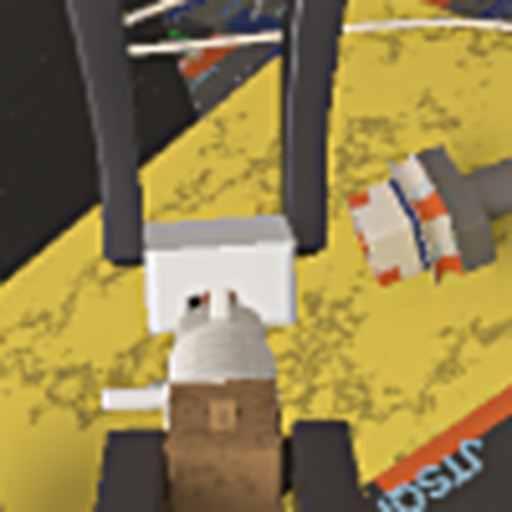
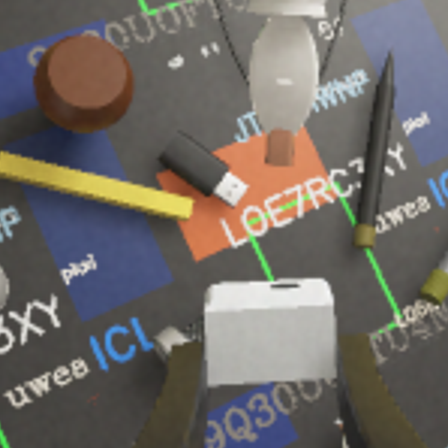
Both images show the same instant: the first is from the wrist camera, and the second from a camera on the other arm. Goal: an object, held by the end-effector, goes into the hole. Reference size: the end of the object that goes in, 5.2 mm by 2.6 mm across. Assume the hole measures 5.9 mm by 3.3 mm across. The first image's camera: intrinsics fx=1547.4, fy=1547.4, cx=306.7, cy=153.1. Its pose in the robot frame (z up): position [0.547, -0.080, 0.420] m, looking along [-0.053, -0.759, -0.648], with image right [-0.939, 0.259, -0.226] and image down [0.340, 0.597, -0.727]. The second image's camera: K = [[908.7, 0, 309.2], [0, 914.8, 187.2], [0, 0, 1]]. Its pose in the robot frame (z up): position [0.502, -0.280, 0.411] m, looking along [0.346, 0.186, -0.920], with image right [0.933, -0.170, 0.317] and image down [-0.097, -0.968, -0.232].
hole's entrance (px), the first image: [204, 303]
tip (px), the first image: [219, 297]
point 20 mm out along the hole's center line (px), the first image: [215, 351]
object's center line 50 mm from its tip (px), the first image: [224, 449]
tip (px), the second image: [279, 164]
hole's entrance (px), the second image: [284, 286]
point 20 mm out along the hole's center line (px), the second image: [280, 186]
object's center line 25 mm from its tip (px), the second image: [285, 23]
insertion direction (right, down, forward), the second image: [0.04, 0.98, 0.18]
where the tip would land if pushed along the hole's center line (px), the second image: [284, 303]
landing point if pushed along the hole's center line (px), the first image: [204, 240]
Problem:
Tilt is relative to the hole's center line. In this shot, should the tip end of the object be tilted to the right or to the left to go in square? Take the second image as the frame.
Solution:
It should be tilted to the right.
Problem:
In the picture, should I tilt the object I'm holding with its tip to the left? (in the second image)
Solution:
No
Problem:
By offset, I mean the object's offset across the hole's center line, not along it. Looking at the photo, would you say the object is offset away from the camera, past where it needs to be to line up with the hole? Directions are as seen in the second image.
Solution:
No
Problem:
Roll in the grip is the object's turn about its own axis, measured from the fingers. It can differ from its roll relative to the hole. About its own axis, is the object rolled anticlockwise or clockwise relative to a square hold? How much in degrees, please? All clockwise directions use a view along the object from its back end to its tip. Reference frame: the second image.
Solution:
Can't tell exactly from this view: somewhere between 15° clockwise and 26° anticlockwise. I'd look again from closer, or from another side.
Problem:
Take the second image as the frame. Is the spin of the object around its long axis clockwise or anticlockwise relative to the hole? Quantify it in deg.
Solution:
Can't tell exactly from this view: probably between 35° clockwise and 6° anticlockwise. A closer look or another angle would help.
